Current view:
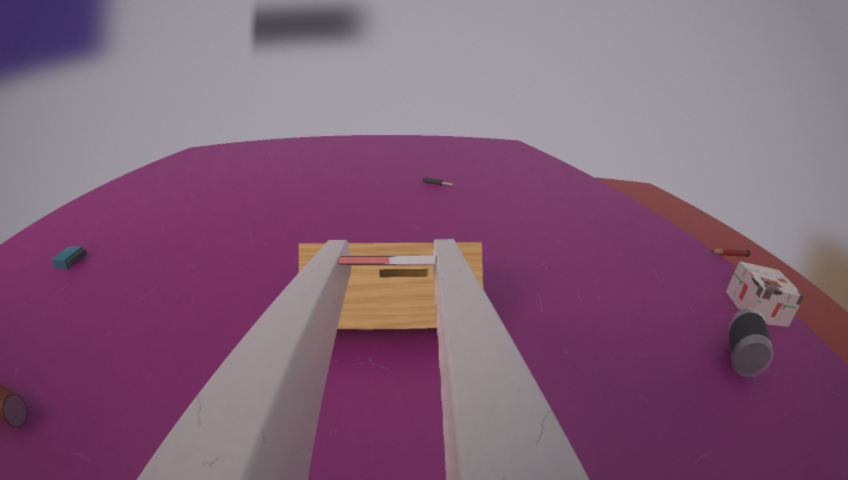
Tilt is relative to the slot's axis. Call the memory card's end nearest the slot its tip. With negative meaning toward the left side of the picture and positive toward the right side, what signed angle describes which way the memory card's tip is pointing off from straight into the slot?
+4°

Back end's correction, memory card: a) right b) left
a

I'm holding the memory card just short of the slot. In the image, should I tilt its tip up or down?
Down

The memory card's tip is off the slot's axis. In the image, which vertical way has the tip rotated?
Up

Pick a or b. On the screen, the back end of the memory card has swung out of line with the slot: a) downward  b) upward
a

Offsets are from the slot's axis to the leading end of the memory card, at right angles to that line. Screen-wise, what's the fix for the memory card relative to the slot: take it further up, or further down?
Take it further down on the screen.

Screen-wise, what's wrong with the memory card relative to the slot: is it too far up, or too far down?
It's too far up on the screen.

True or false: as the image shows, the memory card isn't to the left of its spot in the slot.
False

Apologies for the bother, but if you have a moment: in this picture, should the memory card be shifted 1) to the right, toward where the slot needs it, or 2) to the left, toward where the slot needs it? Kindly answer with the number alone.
1

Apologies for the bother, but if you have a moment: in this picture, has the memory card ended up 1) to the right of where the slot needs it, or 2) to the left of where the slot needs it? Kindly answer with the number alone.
2
